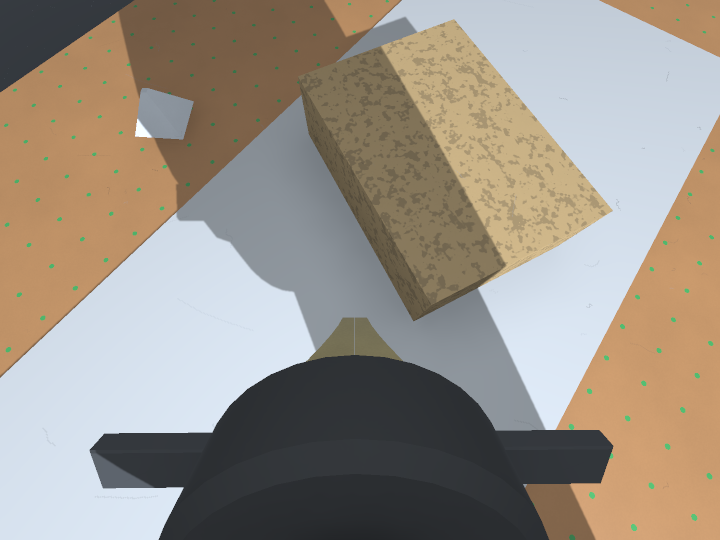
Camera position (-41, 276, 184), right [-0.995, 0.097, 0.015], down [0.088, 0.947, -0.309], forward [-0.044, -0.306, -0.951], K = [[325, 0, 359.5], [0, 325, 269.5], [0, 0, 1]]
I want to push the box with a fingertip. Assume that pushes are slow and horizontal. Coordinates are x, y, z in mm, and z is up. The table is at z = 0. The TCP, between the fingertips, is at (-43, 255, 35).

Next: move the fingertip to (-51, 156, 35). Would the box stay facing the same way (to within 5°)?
No

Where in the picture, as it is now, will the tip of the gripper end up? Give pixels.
(352, 144)

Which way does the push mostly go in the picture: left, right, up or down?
up

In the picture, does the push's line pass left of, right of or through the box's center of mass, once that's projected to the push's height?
Left of it

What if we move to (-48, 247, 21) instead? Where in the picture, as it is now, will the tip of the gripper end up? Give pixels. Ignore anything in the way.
(363, 314)

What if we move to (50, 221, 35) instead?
(153, 272)

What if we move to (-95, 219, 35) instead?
(452, 243)

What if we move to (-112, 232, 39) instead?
(494, 263)

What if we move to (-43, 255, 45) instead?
(354, 322)

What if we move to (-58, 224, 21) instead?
(377, 268)
